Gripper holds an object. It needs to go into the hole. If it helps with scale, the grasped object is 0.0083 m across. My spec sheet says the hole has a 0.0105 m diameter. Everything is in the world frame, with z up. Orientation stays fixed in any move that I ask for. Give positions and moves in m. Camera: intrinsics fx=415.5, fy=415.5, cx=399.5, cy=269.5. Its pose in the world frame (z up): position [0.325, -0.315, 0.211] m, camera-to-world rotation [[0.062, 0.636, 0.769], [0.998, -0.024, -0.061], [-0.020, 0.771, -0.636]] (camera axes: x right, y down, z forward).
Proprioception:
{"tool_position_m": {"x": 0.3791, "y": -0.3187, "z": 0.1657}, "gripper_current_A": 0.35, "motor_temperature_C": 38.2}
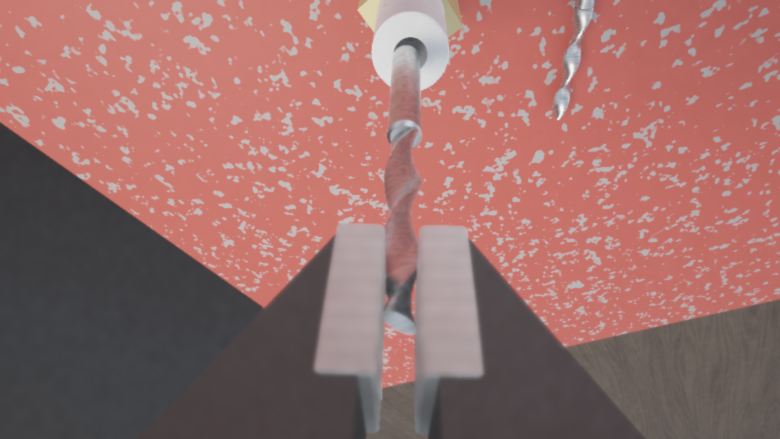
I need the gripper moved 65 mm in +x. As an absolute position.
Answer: {"x": 0.4441, "y": -0.3187, "z": 0.1657}
